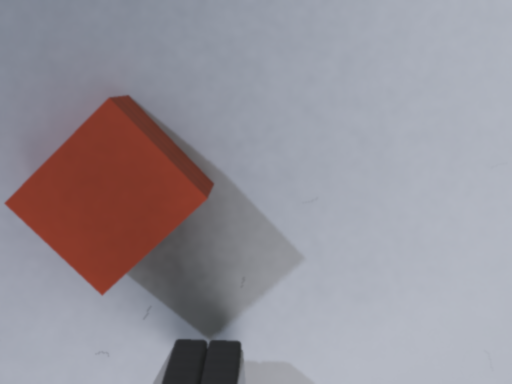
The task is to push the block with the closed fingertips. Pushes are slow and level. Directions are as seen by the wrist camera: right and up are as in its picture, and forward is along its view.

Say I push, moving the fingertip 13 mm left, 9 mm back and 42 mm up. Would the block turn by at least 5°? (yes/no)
yes
